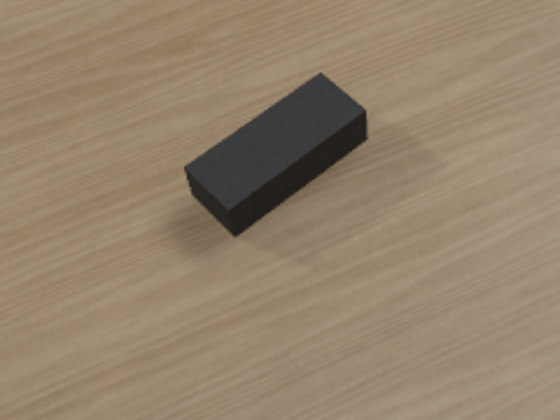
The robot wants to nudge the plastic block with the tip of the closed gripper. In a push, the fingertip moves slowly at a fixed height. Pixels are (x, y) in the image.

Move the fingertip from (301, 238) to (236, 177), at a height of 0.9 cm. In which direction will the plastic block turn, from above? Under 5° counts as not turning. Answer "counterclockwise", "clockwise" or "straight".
clockwise
